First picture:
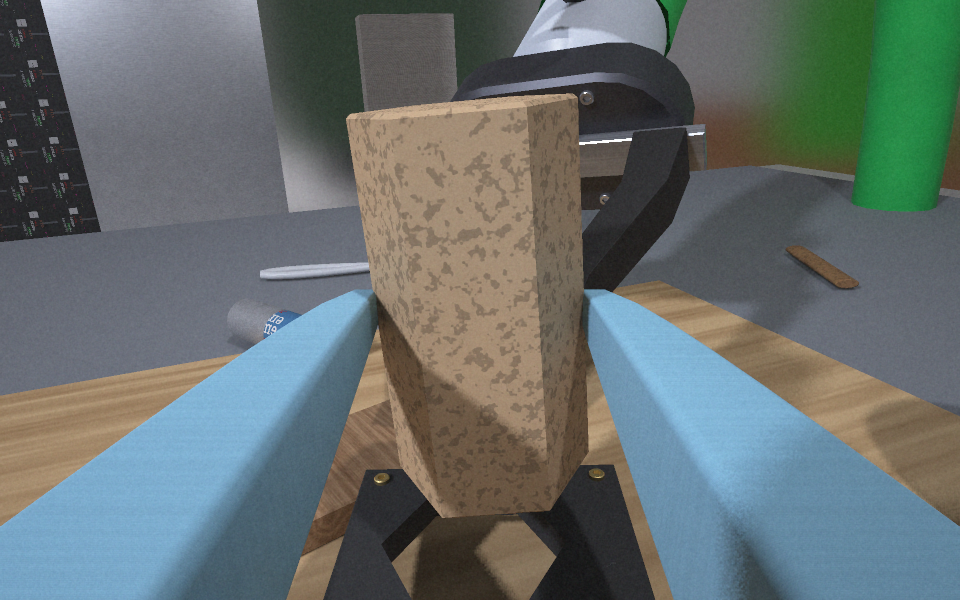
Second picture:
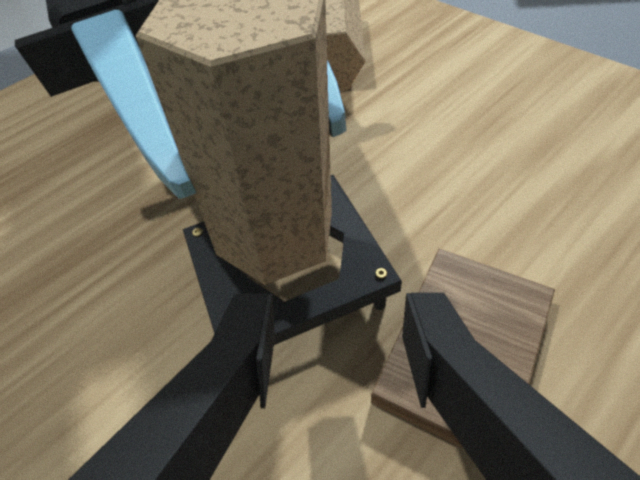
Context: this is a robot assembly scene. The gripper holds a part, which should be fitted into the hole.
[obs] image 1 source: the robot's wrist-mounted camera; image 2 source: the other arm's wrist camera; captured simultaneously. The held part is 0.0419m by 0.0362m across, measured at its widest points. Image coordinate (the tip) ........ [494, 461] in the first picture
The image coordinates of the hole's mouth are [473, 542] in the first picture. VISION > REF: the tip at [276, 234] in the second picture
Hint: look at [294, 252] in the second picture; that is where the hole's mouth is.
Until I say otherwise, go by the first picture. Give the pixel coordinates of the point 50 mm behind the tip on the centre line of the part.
[473, 243]
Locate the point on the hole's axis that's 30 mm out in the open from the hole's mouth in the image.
[466, 428]
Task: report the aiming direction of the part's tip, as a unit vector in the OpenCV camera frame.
[0.09, 0.94, 0.34]
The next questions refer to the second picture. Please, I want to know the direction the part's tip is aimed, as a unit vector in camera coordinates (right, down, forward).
[0.04, 0.61, 0.79]
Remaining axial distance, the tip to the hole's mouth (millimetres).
18.9 mm
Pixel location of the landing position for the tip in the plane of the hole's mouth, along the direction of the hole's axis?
[284, 265]
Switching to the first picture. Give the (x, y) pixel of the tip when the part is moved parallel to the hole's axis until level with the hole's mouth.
[497, 530]
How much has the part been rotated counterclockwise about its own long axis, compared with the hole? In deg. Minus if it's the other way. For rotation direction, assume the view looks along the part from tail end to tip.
+1.4
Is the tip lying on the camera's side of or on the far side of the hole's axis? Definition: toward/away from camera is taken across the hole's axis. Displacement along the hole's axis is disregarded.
far side
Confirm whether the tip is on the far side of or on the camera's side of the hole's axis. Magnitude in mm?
far side, 3.4 mm
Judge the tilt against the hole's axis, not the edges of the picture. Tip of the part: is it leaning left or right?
Right.
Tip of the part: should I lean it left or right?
Left.
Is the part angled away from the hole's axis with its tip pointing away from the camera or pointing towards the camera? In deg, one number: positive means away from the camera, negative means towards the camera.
-0.2
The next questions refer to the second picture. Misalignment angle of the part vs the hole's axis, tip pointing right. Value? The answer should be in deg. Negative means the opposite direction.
-2.6
